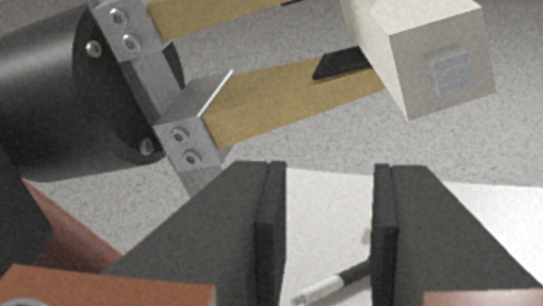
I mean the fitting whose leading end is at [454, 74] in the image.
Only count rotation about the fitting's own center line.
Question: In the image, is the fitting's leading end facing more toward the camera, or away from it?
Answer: toward

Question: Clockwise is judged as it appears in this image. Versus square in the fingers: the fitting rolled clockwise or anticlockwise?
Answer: clockwise
